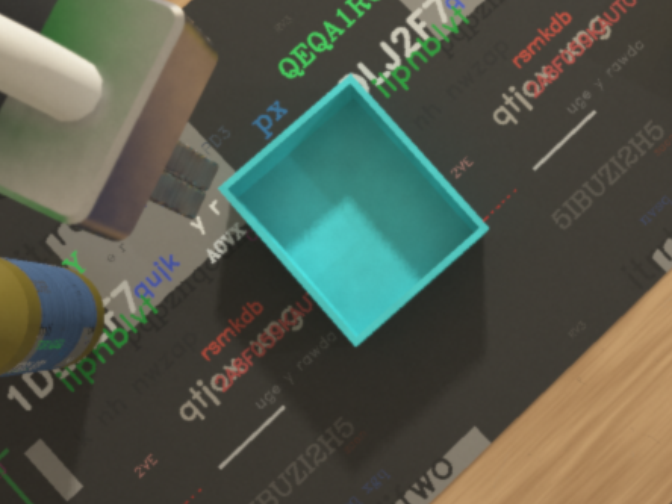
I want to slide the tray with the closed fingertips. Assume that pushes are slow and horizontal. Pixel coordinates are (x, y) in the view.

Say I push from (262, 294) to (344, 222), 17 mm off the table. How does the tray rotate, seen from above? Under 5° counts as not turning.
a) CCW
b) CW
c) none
c
